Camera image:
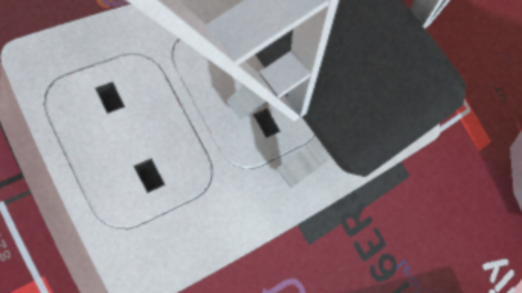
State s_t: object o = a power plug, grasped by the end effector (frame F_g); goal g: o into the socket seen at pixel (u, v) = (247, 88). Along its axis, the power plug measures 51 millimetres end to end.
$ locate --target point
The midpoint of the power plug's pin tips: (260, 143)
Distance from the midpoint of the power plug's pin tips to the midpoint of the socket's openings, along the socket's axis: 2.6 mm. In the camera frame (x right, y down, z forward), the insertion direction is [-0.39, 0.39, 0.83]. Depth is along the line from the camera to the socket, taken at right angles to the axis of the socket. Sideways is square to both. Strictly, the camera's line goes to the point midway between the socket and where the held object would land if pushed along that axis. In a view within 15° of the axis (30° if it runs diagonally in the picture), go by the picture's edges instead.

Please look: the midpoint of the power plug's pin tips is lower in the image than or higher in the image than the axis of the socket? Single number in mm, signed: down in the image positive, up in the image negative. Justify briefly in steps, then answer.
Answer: Tip at (260, 143), socket at (247, 88)
Gap along the axis ≈ 2.6 mm
Pushed straight in, it lands at (256, 146)
Its miss has a component of 48.7 px down in the image
Scale that way ≈ 3.71 px/mm
Offset = 48.7 / 3.71 = 13.1 mm
So: +13.1
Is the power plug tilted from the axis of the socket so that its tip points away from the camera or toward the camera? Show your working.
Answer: If it were straight, the power plug would be seen about 32° from end-on
It's seen about 64° from end-on
Its back end leans 64 - 32 = 32° away from the camera, so its tip points toward the camera
So: Toward
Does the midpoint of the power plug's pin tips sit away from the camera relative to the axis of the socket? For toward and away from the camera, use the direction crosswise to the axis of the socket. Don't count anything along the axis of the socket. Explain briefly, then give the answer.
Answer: Tip at (260, 143), socket at (247, 88)
Gap along the axis ≈ 2.6 mm
Pushed straight in, it lands at (256, 146)
Its miss has a component of 33.2 px toward the camera
Scale that way ≈ 3.1 px/mm
Offset = 33.2 / 3.1 = 10.7 mm
So: No
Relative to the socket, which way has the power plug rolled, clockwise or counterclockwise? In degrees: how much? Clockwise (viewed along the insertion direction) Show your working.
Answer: Across its tip, its midline runs from (228, 100) to (292, 187)
Matched to the socket, that would run from (231, 99) to (290, 188)
So it's rolled about 6° counterclockwise
So: 6° counterclockwise
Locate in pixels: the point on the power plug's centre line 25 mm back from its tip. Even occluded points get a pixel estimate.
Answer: (332, 85)
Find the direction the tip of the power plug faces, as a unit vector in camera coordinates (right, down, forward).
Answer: [-0.70, 0.59, 0.41]
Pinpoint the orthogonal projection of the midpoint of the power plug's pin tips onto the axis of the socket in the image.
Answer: (251, 84)
